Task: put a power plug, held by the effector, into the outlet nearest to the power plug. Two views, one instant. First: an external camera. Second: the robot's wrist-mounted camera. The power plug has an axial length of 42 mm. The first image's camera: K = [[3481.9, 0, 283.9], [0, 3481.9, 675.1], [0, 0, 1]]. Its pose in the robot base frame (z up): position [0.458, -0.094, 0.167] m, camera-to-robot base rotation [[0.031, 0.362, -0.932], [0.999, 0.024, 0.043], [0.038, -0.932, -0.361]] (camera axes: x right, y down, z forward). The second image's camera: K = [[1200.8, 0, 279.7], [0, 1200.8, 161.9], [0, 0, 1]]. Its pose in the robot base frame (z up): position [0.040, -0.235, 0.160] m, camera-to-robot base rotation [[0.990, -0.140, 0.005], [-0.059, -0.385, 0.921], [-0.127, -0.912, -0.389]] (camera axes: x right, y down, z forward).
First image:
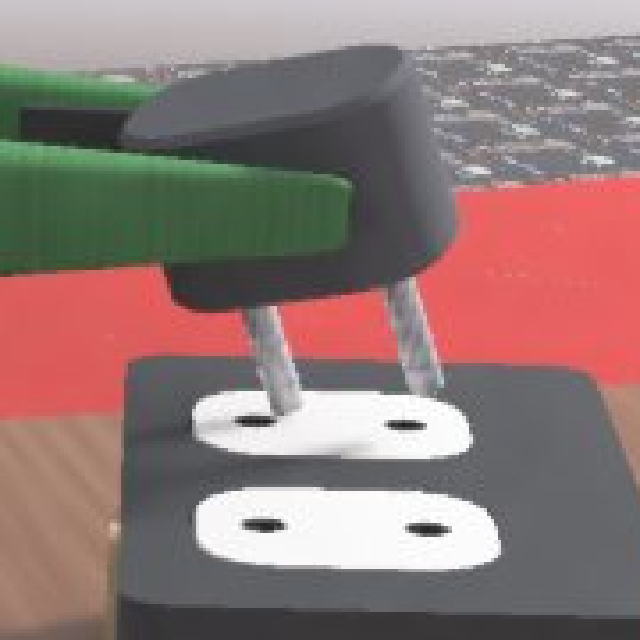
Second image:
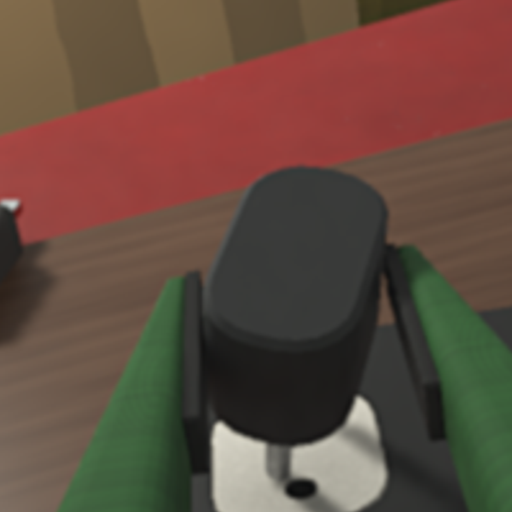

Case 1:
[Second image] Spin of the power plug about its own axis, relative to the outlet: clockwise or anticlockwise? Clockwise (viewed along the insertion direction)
Clockwise
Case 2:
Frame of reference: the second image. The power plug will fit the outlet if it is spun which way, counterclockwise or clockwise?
counterclockwise
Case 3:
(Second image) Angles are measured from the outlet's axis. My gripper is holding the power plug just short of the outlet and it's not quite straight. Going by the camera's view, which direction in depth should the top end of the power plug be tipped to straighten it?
Away from the camera
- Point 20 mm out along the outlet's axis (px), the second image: [281, 349]
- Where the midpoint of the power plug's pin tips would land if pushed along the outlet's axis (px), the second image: [296, 440]
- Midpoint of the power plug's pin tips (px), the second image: [293, 424]
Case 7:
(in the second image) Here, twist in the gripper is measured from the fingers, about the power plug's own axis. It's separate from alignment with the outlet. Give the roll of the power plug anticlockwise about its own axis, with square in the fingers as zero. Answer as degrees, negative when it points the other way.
-21
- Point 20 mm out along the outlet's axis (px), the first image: [337, 269]
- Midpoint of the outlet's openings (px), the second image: [296, 452]
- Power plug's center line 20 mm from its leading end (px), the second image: [296, 346]
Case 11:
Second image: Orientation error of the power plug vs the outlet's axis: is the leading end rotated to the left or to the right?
Left
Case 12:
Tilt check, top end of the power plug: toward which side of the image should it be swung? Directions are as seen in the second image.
Left
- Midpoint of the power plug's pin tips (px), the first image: [358, 399]
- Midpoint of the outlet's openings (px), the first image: [330, 423]
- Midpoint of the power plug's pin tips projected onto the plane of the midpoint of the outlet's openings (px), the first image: [357, 424]
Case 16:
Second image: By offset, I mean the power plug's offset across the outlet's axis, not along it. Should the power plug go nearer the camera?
Yes
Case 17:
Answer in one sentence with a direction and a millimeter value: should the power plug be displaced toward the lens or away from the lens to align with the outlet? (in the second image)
It should be displaced 3.4 mm toward the lens.
